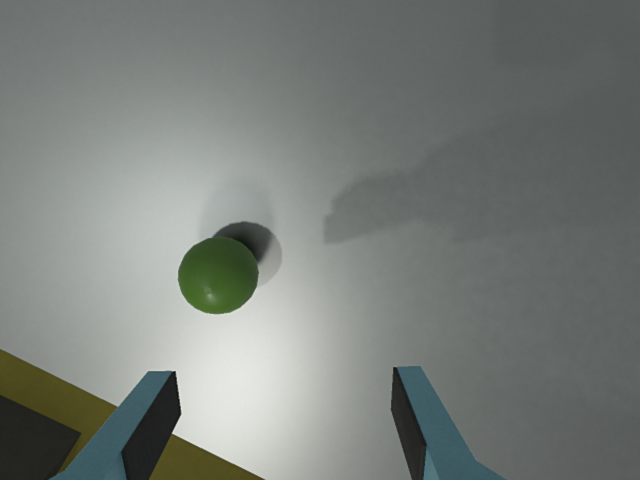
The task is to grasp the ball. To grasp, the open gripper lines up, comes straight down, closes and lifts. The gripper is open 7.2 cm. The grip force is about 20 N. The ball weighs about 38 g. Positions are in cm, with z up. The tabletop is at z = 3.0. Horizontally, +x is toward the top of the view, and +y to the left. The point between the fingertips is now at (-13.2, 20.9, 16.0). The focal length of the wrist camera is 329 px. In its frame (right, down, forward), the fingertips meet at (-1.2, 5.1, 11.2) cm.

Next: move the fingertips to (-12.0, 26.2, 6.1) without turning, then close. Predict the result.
It's held firmly, and lifts cleanly.
